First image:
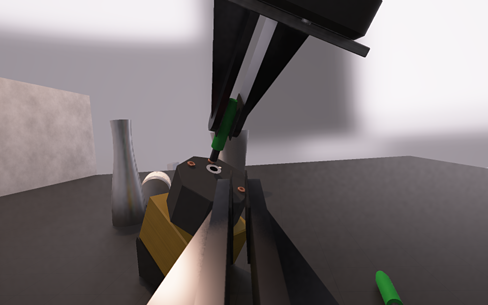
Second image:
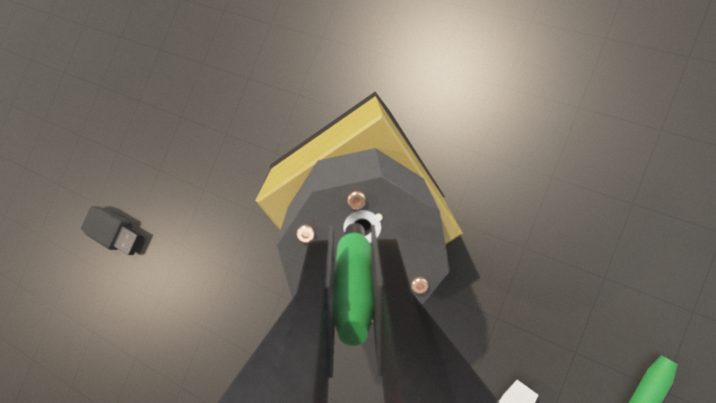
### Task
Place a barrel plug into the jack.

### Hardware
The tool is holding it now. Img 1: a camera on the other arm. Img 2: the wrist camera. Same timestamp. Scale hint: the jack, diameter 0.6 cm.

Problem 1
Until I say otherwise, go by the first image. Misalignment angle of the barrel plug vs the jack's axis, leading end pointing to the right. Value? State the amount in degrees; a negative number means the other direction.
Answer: 1

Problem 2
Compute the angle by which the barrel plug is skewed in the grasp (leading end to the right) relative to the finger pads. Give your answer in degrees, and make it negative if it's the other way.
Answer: 1

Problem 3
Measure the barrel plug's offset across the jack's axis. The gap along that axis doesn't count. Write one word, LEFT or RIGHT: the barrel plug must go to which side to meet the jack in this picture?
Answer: RIGHT

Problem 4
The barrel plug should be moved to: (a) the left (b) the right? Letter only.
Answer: b
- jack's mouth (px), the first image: (213, 168)
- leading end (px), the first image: (212, 160)
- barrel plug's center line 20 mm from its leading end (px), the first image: (221, 136)
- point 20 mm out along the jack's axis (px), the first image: (222, 145)
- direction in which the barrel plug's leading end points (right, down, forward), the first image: [-0.33, 0.84, 0.43]
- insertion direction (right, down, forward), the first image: [-0.35, 0.83, 0.43]
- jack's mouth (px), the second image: (362, 227)
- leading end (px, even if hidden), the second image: (354, 230)
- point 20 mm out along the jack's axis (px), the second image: (364, 259)
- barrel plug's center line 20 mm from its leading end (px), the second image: (353, 265)
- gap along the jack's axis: 6 mm
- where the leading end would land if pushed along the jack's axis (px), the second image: (354, 222)
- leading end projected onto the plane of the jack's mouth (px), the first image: (210, 167)

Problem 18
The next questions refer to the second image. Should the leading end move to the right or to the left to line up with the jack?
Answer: right
